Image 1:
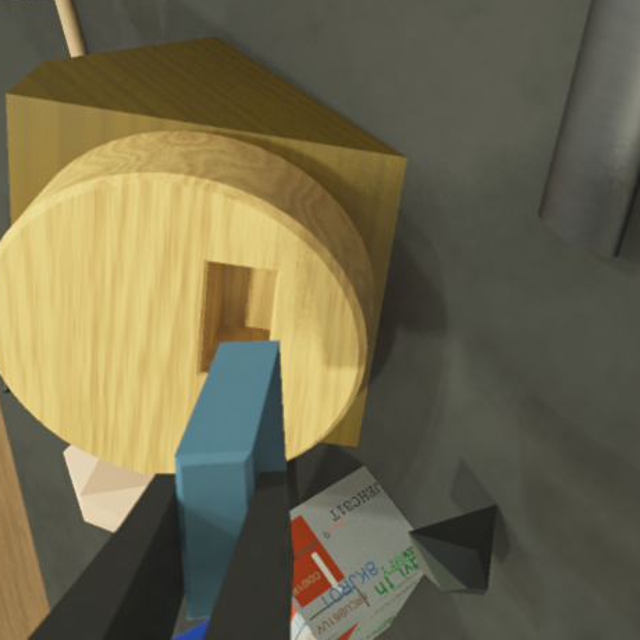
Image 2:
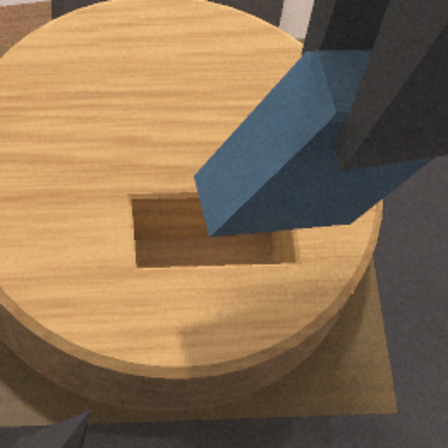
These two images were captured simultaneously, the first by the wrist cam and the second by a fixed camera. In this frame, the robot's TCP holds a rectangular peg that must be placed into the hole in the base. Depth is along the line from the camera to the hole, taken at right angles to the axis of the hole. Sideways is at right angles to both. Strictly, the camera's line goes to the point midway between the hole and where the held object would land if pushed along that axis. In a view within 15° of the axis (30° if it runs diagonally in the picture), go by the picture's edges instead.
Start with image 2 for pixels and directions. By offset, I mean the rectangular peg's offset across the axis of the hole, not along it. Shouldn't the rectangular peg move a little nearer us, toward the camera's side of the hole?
No
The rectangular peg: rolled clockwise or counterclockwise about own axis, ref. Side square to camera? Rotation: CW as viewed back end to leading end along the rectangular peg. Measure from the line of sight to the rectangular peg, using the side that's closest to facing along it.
clockwise
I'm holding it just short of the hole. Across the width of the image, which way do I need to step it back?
To the left.
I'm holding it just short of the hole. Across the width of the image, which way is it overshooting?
To the right.
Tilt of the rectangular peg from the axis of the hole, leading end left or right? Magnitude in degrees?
15.6° left
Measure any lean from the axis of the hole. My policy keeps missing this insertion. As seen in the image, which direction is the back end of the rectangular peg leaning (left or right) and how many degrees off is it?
Right, 15.6 degrees
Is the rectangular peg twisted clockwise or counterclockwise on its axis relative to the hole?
counterclockwise
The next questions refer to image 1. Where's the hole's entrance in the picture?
(237, 325)
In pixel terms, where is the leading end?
(254, 404)
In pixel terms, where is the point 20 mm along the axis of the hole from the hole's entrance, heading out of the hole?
(216, 382)
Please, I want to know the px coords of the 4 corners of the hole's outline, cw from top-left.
(207, 262), (276, 273), (264, 382), (199, 374)
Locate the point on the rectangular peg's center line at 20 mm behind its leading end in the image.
(240, 456)
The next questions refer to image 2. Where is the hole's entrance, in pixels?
(213, 229)
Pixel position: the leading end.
(270, 203)
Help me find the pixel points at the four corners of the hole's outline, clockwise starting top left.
(131, 197), (288, 193), (297, 261), (136, 266)
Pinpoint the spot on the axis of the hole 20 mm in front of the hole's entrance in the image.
(227, 182)
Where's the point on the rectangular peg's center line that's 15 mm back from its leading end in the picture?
(309, 166)
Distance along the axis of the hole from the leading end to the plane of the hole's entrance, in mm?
31 mm
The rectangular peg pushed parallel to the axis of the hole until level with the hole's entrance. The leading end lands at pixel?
(244, 273)
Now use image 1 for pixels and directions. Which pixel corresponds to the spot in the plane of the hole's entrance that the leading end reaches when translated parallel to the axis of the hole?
(281, 313)
